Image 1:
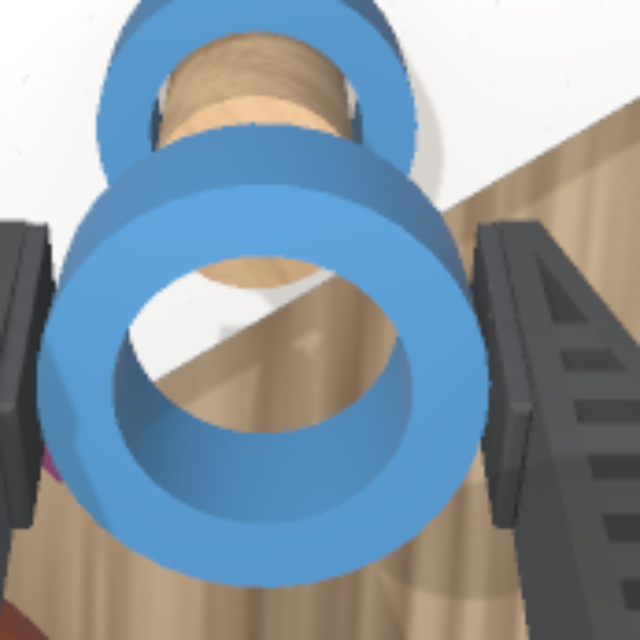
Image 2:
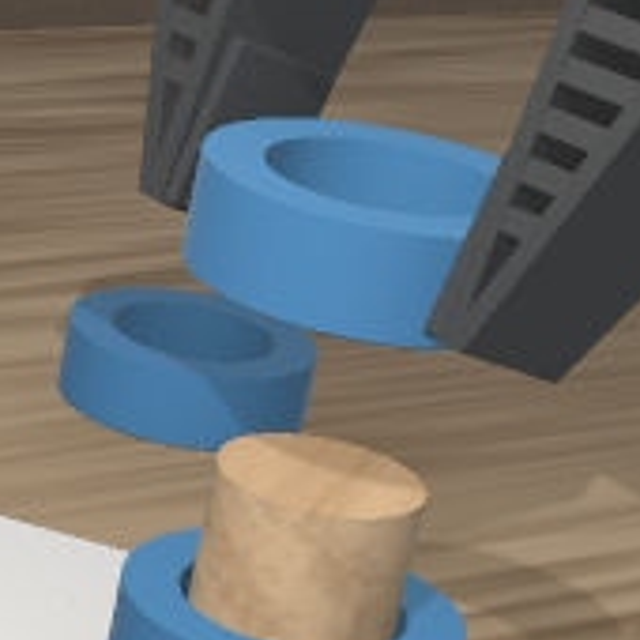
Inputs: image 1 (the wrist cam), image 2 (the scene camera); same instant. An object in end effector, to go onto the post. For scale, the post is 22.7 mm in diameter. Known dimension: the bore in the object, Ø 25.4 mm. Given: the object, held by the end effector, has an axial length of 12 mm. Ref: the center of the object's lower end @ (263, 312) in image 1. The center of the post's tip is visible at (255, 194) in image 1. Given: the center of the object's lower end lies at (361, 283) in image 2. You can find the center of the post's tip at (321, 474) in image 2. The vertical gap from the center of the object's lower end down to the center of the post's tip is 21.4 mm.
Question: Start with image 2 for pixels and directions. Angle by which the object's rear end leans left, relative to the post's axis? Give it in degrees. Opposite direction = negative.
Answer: 0
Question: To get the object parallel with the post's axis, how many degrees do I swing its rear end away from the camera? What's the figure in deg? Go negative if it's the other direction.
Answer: 0
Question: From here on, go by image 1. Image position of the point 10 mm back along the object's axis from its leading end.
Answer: (262, 380)
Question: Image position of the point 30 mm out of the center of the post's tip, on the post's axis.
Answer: (253, 364)
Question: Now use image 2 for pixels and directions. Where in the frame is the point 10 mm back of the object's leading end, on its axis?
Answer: (382, 191)
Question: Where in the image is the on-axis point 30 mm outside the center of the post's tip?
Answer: (381, 207)
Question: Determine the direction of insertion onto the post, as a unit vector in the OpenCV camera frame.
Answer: [-0.12, 0.88, 0.45]
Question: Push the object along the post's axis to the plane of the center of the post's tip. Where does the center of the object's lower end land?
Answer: (319, 471)
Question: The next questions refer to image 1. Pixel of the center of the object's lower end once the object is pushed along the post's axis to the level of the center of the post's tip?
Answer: (263, 198)
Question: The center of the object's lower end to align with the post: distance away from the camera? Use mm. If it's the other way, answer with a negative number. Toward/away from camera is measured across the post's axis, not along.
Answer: -0.5
